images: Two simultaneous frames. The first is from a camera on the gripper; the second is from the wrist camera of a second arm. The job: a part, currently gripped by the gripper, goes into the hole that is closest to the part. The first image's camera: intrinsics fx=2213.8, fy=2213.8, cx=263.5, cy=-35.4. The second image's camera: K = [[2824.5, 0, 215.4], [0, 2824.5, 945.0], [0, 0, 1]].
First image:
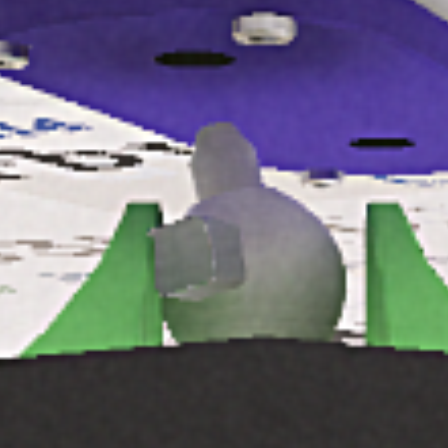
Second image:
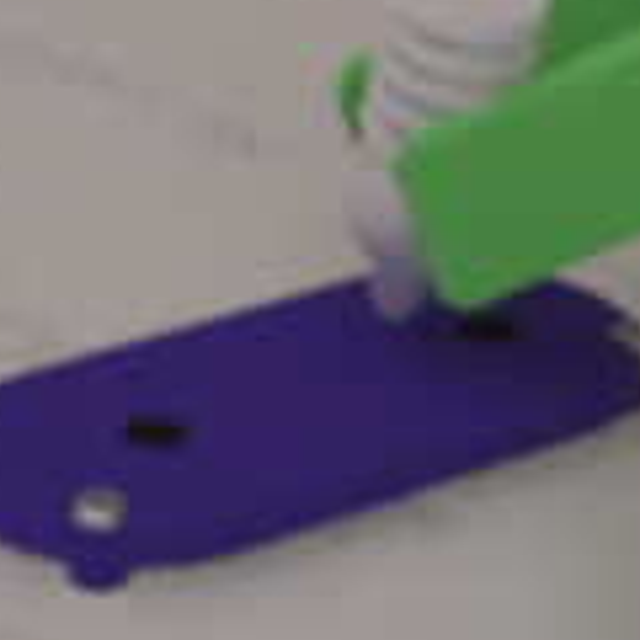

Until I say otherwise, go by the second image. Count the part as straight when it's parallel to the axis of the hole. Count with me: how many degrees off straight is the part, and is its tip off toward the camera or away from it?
11 degrees, away from the camera.

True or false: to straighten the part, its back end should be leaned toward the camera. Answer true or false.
false

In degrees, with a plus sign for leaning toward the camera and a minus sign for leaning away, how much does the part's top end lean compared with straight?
+11°

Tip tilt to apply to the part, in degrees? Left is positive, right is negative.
-8°

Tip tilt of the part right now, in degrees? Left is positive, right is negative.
+8°

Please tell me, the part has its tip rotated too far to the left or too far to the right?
Too far to the left.

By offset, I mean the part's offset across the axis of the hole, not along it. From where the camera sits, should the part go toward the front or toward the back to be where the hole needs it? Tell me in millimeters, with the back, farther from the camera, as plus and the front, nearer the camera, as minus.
+5 mm

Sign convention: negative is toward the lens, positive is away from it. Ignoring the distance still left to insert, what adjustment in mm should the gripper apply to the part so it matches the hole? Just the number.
5

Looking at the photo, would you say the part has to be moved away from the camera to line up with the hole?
Yes

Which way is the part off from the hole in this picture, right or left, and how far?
Left, 9 mm
